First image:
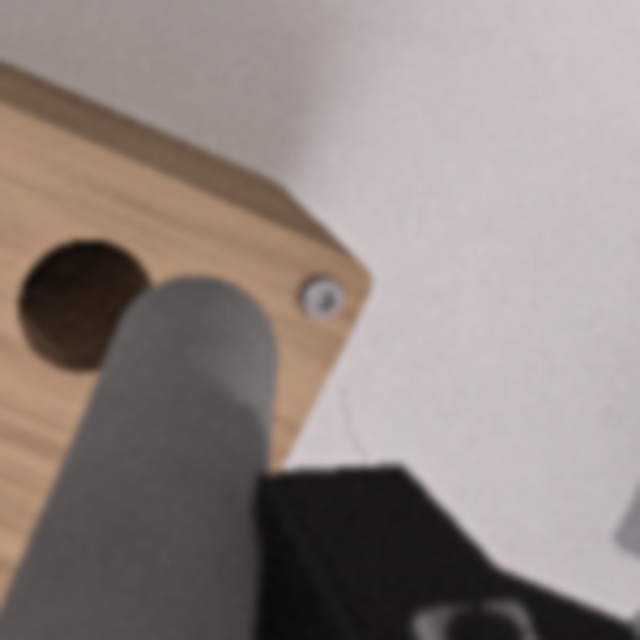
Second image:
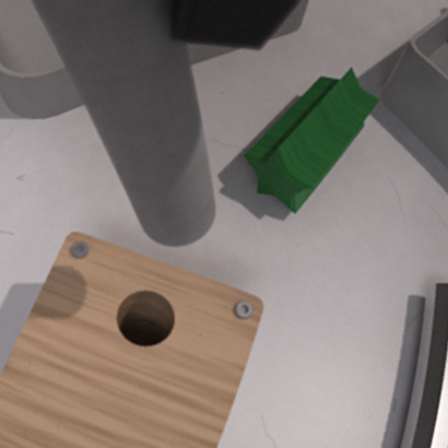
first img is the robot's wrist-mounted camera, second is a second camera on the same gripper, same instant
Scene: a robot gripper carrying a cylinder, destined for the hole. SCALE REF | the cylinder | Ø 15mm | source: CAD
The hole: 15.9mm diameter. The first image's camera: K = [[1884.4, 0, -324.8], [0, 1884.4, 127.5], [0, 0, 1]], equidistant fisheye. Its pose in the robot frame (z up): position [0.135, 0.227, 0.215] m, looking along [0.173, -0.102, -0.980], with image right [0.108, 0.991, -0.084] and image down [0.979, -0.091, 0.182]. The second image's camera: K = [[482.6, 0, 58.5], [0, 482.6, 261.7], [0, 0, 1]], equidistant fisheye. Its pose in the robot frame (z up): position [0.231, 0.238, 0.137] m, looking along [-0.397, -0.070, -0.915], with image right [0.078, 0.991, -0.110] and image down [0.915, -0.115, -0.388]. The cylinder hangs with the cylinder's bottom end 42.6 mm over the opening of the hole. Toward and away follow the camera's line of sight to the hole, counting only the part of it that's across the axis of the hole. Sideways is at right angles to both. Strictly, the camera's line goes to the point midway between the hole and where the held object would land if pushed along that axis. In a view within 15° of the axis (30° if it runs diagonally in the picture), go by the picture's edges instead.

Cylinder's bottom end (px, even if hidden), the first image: (197, 350)
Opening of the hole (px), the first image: (86, 306)
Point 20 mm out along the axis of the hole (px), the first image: (111, 359)
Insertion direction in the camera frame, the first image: [0.08, -0.18, 0.98]
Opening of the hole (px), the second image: (145, 318)
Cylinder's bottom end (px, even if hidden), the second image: (178, 216)
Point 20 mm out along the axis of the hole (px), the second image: (150, 293)
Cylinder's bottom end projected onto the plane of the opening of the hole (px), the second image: (160, 289)
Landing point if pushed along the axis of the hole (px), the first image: (128, 237)
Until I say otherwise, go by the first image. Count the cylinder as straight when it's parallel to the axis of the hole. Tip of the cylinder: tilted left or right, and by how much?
Right by 12°
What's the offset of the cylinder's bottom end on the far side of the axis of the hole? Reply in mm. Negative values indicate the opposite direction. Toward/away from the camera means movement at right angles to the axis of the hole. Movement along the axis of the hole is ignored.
-4.7
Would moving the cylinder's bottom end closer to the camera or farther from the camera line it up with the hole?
Farther
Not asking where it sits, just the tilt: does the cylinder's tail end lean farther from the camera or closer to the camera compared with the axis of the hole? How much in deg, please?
Closer, 8 degrees
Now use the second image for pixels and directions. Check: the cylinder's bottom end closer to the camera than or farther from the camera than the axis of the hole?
Farther
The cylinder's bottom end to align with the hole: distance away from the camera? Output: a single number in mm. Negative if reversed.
-8.8
